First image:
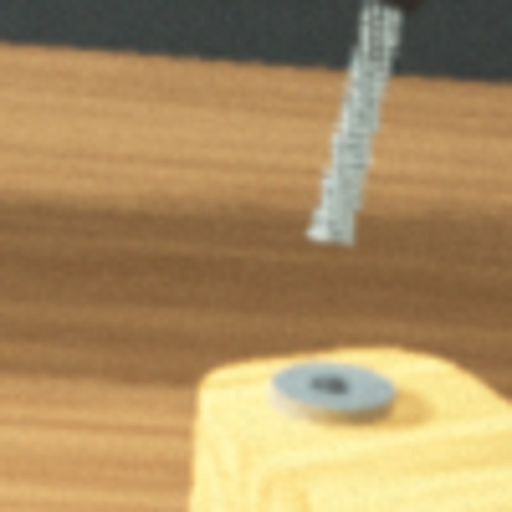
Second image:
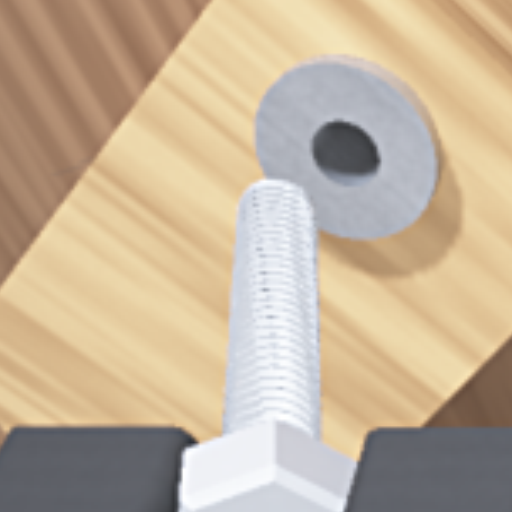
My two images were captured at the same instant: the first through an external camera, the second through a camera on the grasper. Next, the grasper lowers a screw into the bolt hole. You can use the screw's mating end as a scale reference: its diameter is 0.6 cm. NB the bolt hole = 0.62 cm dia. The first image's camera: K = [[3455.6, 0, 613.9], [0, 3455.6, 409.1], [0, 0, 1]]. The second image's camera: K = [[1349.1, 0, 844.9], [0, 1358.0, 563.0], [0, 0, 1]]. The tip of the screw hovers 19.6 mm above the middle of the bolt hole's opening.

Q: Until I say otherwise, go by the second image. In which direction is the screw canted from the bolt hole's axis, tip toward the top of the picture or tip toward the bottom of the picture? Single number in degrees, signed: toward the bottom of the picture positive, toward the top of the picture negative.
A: -4.6
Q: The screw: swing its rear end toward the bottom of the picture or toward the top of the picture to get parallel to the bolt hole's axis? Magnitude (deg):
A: 4.6 degrees up
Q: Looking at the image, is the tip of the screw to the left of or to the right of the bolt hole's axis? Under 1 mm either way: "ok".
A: ok
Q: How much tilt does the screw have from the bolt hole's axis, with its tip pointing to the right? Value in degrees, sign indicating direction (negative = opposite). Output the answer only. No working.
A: -16.3
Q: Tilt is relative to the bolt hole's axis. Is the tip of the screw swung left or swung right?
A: It's swung left.
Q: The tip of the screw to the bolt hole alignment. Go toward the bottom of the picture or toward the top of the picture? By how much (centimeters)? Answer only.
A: 0.21 cm down
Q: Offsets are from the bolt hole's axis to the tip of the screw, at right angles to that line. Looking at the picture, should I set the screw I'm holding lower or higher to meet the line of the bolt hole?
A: lower
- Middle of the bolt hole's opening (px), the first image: (333, 384)
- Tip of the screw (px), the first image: (330, 240)
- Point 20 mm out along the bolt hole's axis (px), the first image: (345, 241)
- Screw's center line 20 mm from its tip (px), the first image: (365, 89)
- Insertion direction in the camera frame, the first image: [-0.11, 0.92, 0.37]
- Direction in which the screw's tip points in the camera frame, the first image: [-0.24, 0.97, 0.11]
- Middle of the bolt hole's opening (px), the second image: (345, 154)
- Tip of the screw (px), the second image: (277, 212)
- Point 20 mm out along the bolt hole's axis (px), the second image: (275, 239)
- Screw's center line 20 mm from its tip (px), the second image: (274, 338)
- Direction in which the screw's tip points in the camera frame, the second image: [-0.29, -0.62, 0.72]
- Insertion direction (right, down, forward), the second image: [-0.01, -0.59, 0.81]
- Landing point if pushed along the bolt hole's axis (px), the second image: (347, 131)
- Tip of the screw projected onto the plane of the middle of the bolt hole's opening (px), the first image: (319, 380)
